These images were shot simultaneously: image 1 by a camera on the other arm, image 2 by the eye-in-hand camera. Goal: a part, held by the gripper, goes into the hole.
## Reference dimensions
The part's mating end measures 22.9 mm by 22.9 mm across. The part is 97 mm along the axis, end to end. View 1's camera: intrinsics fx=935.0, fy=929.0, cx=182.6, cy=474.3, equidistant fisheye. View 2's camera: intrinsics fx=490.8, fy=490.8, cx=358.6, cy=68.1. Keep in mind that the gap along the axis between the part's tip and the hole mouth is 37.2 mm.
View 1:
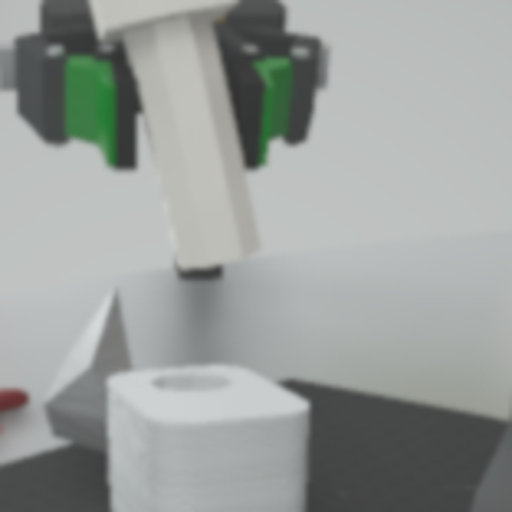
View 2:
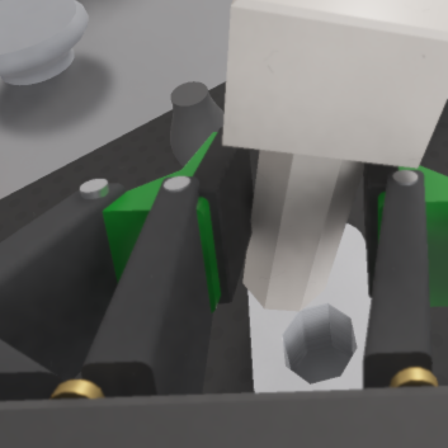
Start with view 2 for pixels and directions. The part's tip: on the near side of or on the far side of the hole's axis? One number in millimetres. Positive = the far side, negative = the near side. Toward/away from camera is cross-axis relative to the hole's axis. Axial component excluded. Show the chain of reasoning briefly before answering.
View 2: tip at (285, 270), hole at (319, 341)
View 1: tip at (219, 257), hole at (191, 381)
Let g be the gap along the axis, d the offset away from view 2's camera, and s the offset to the right in view 2
s ≈ -6.2 mm
In view 2 it looks 19.5 mm out along the axis: 0.37 g + 0.93 d + 0.04 s = 19.5
In view 1 it looks 35.4 mm out along the axis: 0.97 g - 0.22 d - 0.08 s = 35.4
Solving: g = 37.4 mm, d = 6.3 mm
So: 6.3
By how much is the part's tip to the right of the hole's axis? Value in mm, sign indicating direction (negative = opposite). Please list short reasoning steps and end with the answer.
Tip at (285, 270), hole at (319, 341)
Gap along the axis ≈ 37.2 mm
Pushed straight in, it lands at (297, 326)
Its miss has a component of 19.1 px left
Scale that way ≈ 3.09 px/mm
Offset = 19.1 / 3.09 = 6.2 mm
So: -6.2
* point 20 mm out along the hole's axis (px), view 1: (190, 314)
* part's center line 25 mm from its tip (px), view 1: (199, 171)
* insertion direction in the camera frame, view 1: [0.01, 0.95, 0.33]
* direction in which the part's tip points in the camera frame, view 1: [0.22, 0.90, 0.37]
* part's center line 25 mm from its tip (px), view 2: (297, 218)
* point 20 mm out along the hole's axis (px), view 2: (315, 313)
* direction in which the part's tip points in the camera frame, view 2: [-0.21, 0.78, 0.60]
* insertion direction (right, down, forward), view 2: [0.01, 0.77, 0.64]
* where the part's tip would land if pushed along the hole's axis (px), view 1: (219, 384)
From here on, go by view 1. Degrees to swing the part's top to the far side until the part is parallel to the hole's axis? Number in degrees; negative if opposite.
4
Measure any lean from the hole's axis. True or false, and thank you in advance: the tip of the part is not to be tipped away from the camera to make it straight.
True
